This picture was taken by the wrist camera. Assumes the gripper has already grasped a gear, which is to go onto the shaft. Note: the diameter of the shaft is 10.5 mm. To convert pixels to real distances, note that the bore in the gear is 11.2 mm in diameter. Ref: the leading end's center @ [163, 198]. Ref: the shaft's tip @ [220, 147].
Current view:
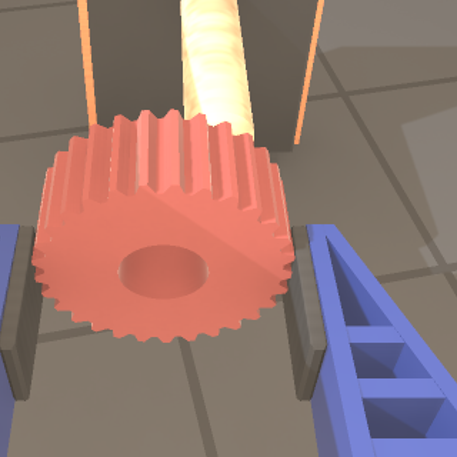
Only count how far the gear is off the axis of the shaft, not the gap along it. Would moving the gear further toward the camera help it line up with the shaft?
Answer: No

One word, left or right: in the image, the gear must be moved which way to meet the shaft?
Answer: right

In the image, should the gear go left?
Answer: No

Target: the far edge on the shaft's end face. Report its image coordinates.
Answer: [220, 162]

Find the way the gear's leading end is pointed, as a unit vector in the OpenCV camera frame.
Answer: [0.00, -0.68, 0.73]

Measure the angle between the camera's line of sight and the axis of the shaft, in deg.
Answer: 45

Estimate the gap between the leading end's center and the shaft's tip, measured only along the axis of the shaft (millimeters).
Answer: 12.2

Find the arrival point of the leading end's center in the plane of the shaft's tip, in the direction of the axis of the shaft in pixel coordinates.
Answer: [163, 136]

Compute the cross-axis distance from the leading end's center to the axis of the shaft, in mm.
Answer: 8.8
